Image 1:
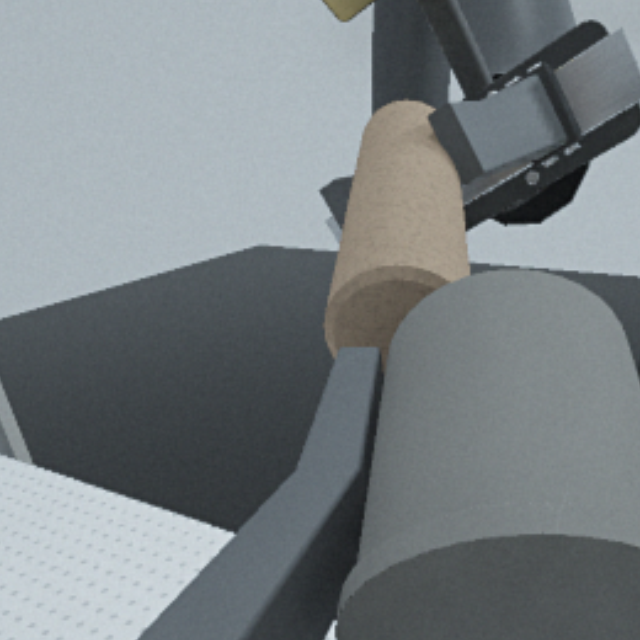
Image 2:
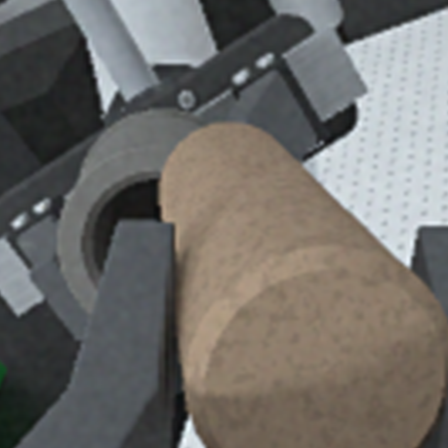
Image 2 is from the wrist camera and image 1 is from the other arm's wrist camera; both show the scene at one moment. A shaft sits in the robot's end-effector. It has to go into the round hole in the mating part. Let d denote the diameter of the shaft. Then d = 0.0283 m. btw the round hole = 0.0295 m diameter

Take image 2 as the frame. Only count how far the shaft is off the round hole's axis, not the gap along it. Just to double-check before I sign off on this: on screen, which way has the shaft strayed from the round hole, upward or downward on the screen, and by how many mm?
Upward, 13.5 mm
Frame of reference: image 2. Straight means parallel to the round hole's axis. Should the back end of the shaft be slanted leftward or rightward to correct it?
It should be slanted leftward.
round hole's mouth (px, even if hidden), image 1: (507, 374)
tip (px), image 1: (400, 338)
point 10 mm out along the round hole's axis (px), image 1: (505, 340)
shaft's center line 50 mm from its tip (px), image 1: (406, 219)
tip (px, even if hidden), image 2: (228, 190)
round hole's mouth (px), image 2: (159, 247)
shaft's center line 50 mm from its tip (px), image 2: (261, 257)
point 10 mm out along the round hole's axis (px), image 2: (158, 261)
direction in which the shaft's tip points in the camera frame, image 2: [-0.13, -0.33, 0.94]
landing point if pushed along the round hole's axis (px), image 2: (227, 185)
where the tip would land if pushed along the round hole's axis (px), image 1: (398, 358)
